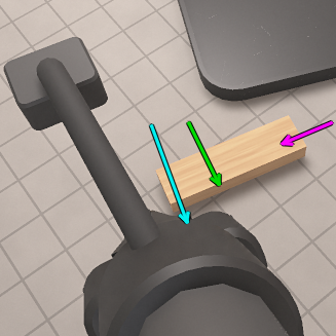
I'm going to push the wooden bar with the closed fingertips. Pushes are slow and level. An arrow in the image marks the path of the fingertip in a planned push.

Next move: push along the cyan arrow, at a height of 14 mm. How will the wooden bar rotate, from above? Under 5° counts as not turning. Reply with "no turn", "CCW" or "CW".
CCW

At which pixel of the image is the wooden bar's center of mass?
(232, 163)

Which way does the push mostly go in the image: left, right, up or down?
down
